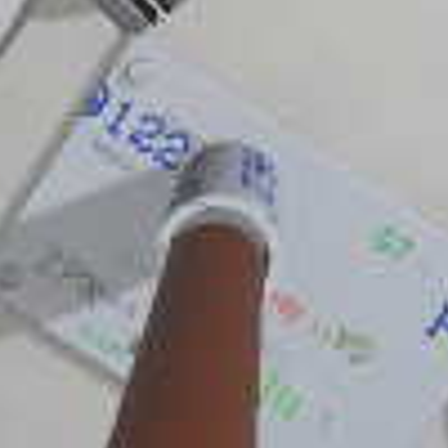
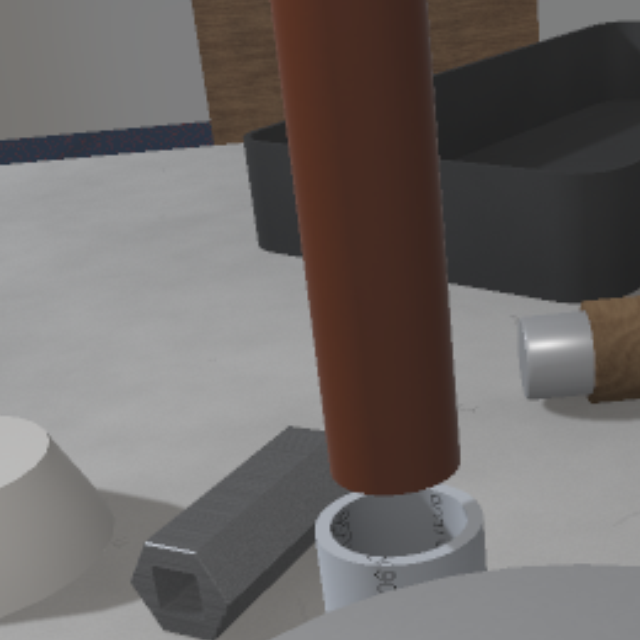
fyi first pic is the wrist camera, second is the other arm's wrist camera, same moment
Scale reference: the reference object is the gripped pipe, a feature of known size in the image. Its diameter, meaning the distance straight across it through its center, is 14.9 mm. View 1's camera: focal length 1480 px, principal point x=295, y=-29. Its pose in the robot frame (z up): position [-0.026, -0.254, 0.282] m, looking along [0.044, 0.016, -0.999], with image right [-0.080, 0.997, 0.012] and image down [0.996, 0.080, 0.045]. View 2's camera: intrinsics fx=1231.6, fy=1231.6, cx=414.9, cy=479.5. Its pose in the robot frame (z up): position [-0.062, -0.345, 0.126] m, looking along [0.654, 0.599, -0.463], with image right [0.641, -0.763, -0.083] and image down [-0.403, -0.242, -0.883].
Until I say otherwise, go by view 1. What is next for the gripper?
It's lined up and straight, so push it straight in.
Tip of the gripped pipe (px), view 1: x=214, y=270
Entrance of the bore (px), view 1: x=218, y=258
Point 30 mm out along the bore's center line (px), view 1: x=209, y=311
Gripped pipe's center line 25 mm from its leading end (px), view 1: x=206, y=317
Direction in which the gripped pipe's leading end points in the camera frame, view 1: [-0.01, -0.05, 1.00]
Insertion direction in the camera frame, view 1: [-0.01, -0.05, 1.00]
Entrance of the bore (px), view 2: x=398, y=520
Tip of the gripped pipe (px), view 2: x=395, y=464
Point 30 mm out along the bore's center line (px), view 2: x=373, y=273
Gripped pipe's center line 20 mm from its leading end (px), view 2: x=378, y=296
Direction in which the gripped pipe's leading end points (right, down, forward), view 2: [0.08, 0.88, 0.46]
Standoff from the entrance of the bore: 7.5 mm
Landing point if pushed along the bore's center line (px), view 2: x=401, y=521
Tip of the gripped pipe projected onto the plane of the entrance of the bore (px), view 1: x=216, y=258
